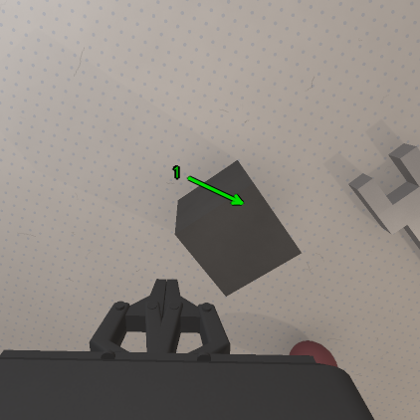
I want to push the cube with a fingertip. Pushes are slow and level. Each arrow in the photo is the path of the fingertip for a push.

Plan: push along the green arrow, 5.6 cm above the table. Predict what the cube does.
It slides, and turns clockwise by about 25° (seen from above).
